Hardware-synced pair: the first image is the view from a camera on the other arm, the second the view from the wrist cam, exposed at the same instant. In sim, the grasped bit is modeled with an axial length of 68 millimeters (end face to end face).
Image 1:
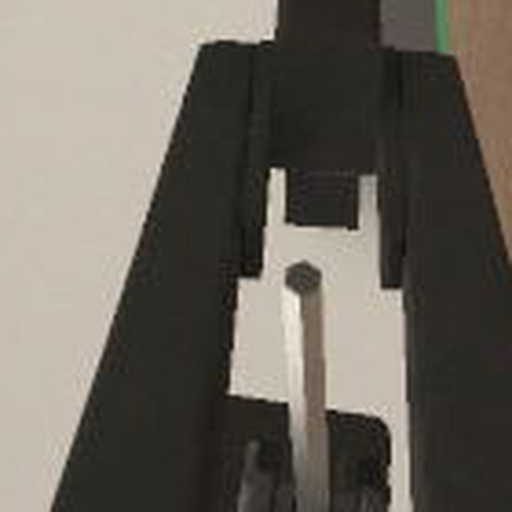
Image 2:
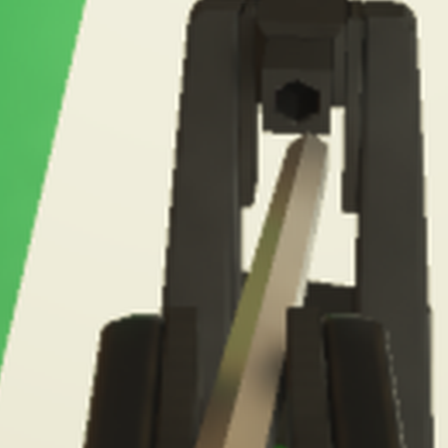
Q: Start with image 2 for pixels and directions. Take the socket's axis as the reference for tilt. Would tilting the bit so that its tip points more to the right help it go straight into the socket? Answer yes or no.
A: no
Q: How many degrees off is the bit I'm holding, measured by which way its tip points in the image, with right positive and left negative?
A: 3°
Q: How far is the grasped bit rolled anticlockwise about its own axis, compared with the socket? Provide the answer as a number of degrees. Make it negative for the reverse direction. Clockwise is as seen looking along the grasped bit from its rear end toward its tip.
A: 4
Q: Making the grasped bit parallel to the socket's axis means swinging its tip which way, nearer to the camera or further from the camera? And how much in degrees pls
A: Nearer, 17 deg
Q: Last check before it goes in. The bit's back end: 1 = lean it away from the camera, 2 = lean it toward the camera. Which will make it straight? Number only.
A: 1
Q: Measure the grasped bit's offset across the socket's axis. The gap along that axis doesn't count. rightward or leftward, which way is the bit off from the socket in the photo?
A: rightward
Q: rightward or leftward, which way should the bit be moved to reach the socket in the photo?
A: leftward
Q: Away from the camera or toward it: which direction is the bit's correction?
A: Away from the camera.
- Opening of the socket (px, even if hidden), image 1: [321, 201]
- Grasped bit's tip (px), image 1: [302, 277]
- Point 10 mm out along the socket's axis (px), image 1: [319, 274]
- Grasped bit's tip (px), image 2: [308, 154]
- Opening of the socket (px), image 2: [296, 102]
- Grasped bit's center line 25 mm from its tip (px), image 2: [287, 241]
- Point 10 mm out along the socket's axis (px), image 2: [291, 152]
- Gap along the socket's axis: 11 mm
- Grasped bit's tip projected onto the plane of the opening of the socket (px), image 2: [313, 96]
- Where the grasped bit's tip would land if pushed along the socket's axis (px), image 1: [304, 194]
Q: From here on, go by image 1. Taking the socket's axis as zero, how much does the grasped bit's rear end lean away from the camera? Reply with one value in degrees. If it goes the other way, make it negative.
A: 17
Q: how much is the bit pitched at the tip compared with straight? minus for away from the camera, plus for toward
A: +17°
